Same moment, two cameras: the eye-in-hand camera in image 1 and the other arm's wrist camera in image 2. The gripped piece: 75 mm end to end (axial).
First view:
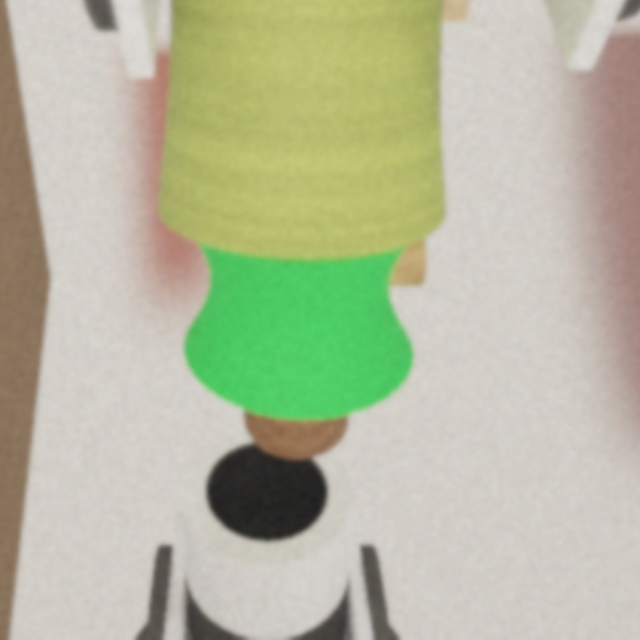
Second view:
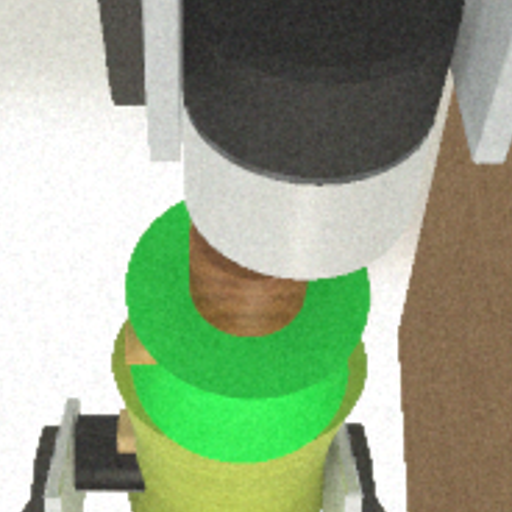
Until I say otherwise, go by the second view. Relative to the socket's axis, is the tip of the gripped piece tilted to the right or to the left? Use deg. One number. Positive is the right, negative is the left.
+1
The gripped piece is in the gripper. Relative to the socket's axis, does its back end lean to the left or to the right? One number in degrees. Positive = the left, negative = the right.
+1
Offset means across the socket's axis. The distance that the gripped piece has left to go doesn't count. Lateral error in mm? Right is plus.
-3.8 mm
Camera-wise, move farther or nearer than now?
Nearer
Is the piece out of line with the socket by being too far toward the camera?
No
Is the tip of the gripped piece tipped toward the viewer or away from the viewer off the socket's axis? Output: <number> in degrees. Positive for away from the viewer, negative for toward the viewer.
-4
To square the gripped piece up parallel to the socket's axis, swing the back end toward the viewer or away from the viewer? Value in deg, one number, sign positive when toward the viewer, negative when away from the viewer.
+4
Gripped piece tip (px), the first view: (295, 422)
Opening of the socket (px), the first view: (266, 487)
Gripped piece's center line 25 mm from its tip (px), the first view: (300, 239)
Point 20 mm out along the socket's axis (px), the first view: (266, 358)
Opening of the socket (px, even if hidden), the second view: (297, 186)
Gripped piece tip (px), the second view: (253, 227)
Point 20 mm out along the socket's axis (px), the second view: (283, 306)
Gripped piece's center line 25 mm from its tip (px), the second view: (241, 341)
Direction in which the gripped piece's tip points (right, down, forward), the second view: [0.01, -0.58, -0.81]
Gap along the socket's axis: 8.6 mm
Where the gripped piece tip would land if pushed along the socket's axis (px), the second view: (257, 170)
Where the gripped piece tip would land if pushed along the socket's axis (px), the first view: (295, 475)
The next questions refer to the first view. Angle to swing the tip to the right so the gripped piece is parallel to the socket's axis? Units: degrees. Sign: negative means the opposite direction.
+1
